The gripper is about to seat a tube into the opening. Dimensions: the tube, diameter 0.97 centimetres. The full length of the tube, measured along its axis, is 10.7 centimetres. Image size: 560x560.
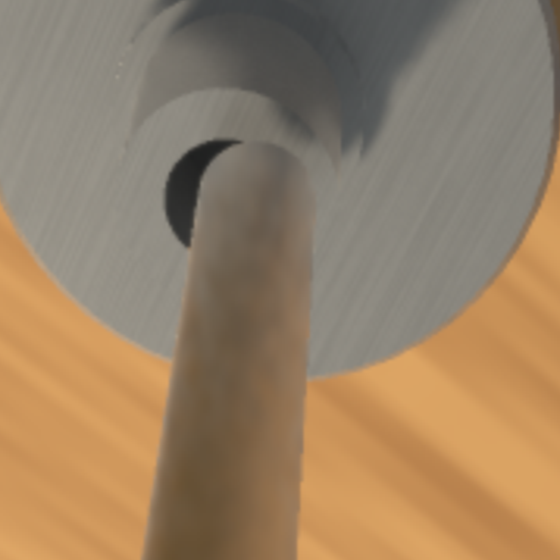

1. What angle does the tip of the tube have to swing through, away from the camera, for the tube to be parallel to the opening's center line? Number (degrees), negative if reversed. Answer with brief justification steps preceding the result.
If it were straight, the tube would be seen about 22° from end-on
It's seen about 22° from end-on
Its back end leans 22 - 22 = 0°
Answer: 0
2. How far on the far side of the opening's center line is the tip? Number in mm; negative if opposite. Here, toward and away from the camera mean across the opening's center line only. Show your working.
Tip at (257, 200), opening at (227, 202)
Gap along the axis ≈ 6.1 mm
Pushed straight in, it lands at (260, 171)
Its miss has a component of 35.7 px closer to the camera
Scale that way ≈ 11.57 px/mm
Offset = 35.7 / 11.57 = 3.1 mm
Answer: -3.1
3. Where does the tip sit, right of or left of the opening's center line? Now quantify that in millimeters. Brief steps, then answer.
Tip at (257, 200), opening at (227, 202)
Gap along the axis ≈ 6.1 mm
Pushed straight in, it lands at (260, 171)
Its miss has a component of 29.1 px right
Scale that way ≈ 11.8 px/mm
Offset = 29.1 / 11.8 = 2.5 mm
Answer: Right, 2.5 mm
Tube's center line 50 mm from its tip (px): (225, 506)
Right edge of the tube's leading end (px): (315, 209)
